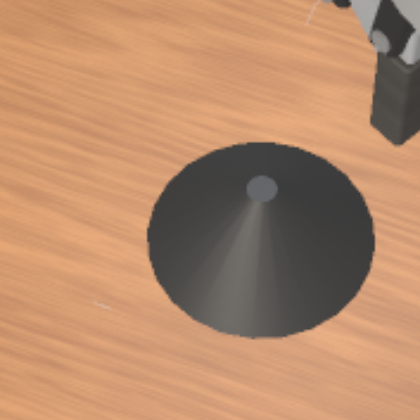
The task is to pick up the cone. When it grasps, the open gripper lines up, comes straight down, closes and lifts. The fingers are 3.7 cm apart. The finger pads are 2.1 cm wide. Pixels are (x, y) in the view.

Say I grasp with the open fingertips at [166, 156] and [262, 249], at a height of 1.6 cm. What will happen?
A finger hits the cone on the way in.
